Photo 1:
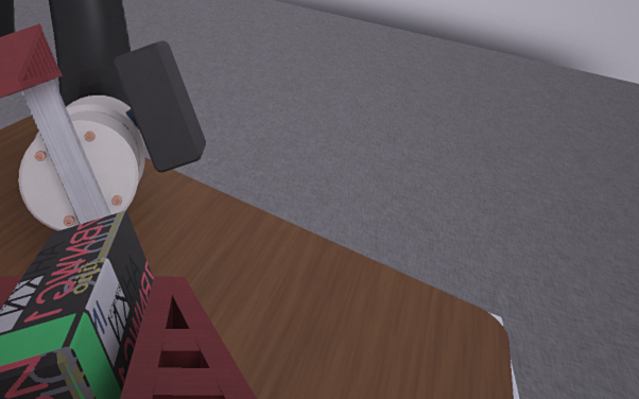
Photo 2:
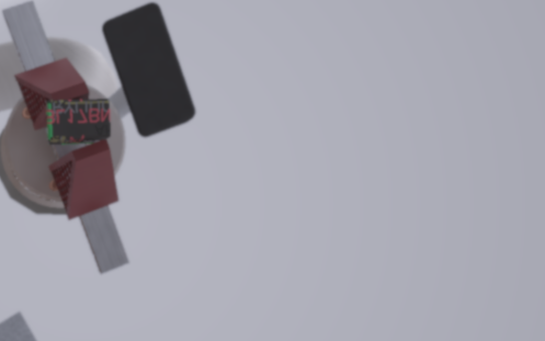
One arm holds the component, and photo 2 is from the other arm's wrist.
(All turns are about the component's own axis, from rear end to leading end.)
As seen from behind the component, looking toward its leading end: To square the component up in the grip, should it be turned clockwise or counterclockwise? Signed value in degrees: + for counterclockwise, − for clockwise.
-18
